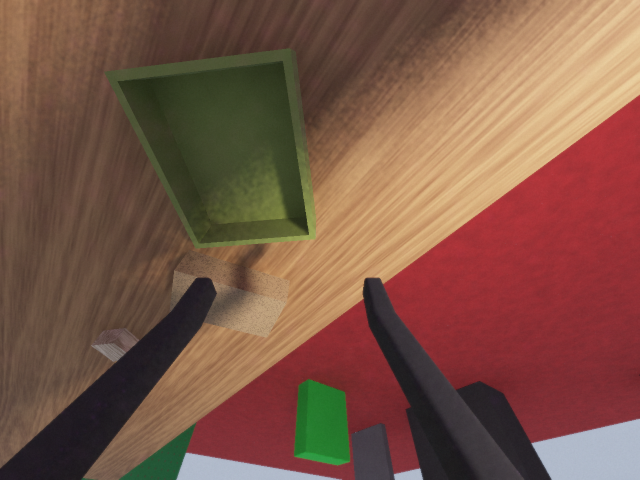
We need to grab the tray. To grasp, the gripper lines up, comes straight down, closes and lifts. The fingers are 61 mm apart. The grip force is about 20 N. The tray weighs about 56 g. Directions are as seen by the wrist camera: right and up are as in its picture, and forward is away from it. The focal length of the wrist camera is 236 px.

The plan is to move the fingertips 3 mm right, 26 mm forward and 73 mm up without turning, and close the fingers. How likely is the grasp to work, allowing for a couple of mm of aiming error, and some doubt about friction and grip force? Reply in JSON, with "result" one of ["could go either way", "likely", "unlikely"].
{"result": "could go either way"}

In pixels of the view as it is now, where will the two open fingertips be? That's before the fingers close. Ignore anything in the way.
[242, 135] and [360, 135]
